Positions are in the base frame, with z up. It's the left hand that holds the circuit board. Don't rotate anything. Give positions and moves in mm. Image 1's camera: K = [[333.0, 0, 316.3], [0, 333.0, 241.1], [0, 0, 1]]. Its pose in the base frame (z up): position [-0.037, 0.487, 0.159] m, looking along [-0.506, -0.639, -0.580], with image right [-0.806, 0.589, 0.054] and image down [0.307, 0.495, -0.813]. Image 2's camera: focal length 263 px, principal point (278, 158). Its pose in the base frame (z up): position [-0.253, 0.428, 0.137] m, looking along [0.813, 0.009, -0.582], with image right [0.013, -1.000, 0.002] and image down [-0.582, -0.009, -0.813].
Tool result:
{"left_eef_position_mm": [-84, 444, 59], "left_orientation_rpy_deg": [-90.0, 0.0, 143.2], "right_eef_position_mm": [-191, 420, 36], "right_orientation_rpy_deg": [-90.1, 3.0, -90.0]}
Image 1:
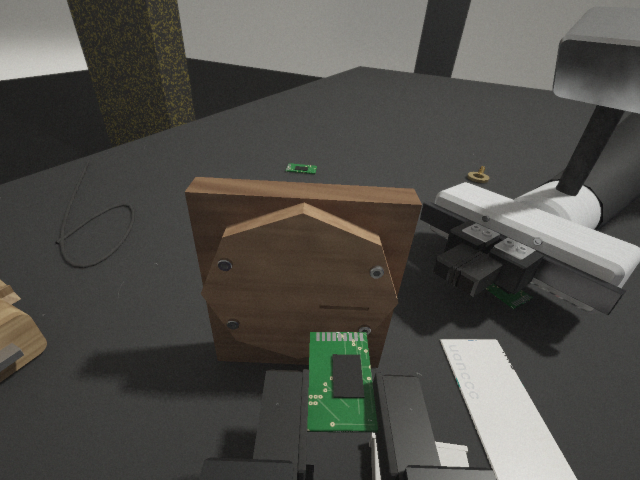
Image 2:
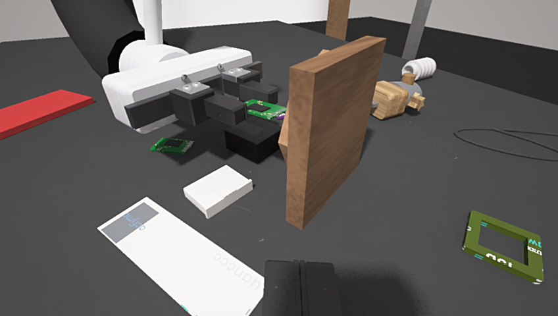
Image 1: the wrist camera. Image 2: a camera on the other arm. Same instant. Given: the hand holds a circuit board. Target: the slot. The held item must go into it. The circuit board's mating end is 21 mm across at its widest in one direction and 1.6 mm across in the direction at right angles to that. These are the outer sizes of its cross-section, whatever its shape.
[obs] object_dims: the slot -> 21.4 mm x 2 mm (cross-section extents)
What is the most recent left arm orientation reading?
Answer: [-90.0, 0.0, 143.2]
